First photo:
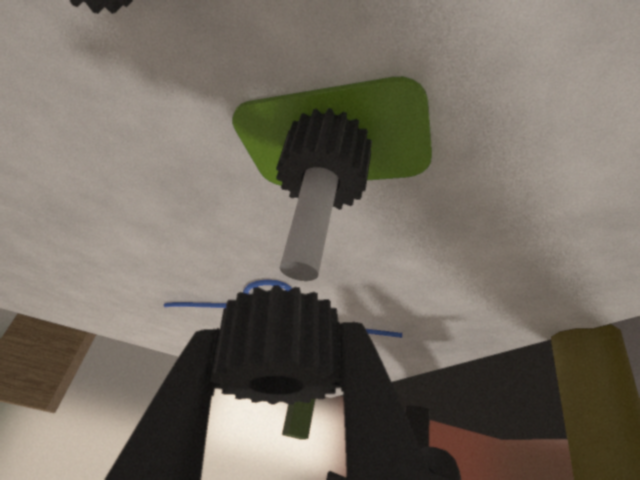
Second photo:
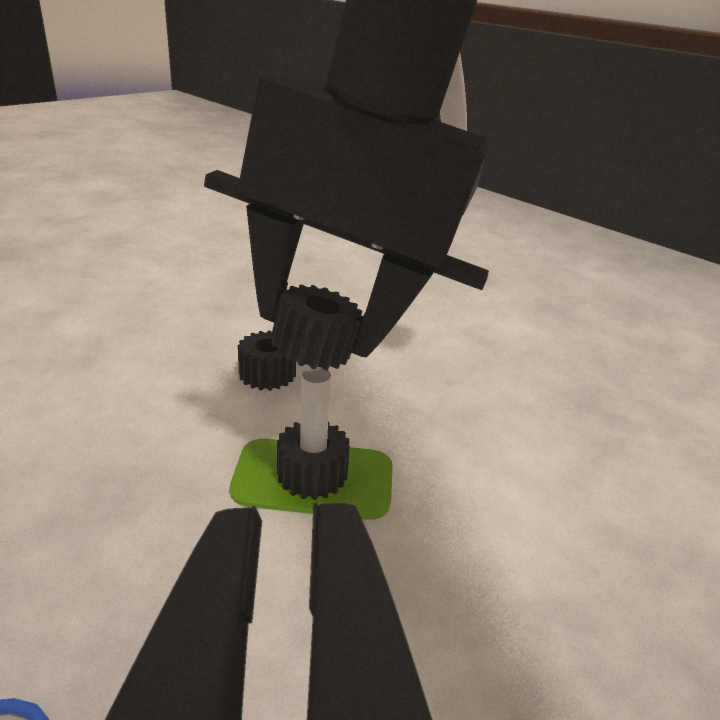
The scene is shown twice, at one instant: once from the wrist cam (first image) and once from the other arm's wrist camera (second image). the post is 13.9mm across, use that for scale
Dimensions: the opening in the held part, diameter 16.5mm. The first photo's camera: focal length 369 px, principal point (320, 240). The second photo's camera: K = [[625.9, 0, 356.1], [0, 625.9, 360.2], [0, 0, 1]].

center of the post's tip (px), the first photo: (298, 271)
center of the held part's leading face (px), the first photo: (281, 316)
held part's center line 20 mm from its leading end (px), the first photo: (277, 376)
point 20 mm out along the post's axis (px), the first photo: (286, 326)
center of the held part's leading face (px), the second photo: (310, 346)
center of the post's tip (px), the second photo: (316, 374)
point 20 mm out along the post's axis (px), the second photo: (317, 339)
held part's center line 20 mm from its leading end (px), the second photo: (321, 309)
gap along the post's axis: 16 mm
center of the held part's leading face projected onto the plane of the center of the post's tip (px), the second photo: (309, 375)
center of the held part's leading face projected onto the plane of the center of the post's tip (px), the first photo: (291, 273)

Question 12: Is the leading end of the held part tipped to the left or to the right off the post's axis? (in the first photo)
left

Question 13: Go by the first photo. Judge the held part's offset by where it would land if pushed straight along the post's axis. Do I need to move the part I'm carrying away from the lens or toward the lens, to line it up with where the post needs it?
I need to move it toward the lens.

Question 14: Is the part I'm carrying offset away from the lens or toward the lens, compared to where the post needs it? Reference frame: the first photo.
It's offset away from the lens.

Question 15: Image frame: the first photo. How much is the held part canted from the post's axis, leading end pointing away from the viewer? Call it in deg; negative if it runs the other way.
+8

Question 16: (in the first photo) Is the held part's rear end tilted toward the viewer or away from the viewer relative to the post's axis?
toward

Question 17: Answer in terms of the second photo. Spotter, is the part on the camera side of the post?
Yes
